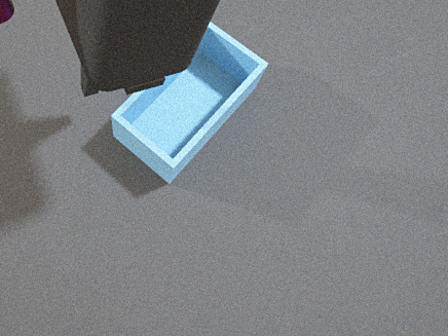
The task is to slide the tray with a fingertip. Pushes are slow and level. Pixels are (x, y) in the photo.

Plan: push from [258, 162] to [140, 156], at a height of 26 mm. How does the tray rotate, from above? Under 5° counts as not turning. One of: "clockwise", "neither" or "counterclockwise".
clockwise
